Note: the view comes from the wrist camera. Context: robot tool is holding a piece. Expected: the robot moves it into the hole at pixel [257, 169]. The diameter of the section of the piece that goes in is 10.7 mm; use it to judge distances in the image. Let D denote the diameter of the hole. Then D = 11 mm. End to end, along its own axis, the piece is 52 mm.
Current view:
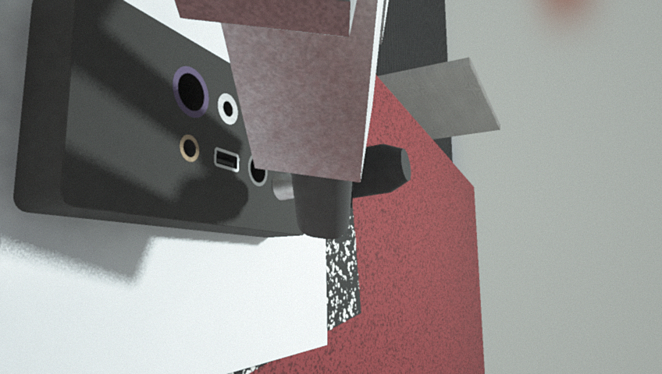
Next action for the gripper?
Swing the piece's back end 3° toward the bottom of the picture and 3° nearer to the camera, pivoting on its tip. Move the piece 7.9 mm toward the top of the picture and 6.5 mm further from the camera. Then push it straight in.
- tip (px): [276, 187]
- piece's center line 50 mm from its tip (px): [399, 165]
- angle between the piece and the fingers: 65°
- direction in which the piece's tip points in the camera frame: [-0.91, 0.15, 0.40]
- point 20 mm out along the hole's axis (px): [300, 164]
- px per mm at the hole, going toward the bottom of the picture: 2.4
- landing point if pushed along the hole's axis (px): [251, 190]
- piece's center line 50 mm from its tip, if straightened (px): [398, 173]
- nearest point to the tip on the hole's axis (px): [282, 166]
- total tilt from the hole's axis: 4°
